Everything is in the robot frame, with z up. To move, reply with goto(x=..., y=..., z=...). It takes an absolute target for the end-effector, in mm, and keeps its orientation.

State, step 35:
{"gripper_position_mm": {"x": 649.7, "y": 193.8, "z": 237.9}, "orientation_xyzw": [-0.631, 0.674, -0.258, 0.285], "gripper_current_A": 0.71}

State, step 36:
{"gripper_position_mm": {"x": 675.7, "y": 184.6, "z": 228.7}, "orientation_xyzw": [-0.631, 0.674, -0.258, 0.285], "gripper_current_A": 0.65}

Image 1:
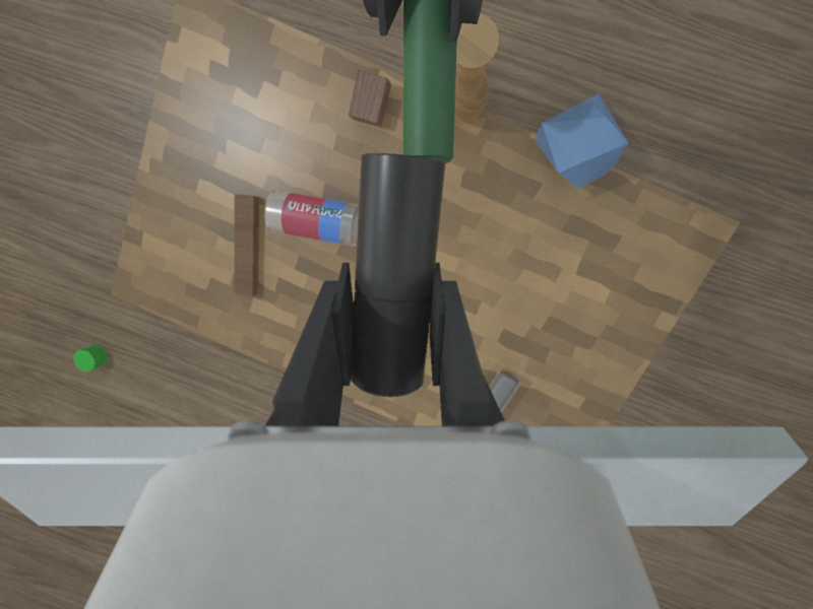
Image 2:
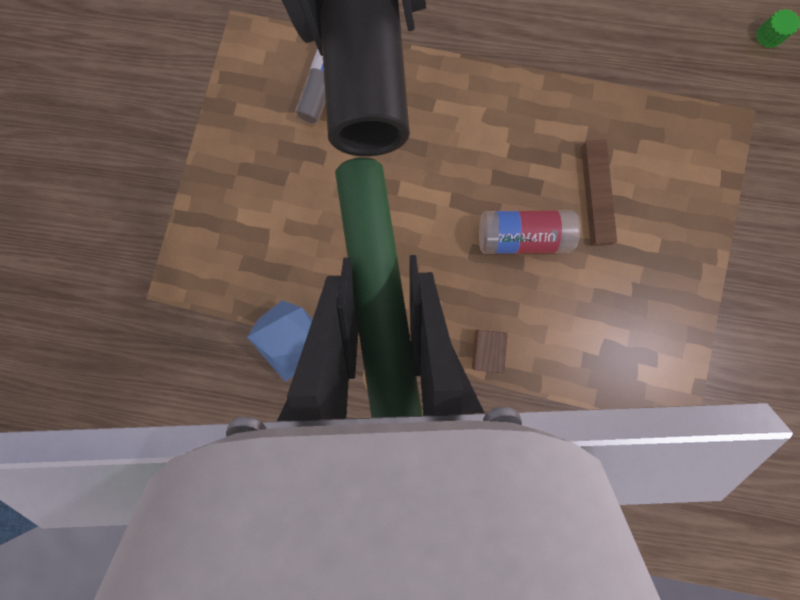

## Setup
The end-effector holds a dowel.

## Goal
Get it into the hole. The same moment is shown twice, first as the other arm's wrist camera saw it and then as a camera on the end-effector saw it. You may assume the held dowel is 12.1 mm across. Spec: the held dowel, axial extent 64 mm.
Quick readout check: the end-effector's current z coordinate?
228.7
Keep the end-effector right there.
goto(x=675.7, y=184.6, z=228.7)
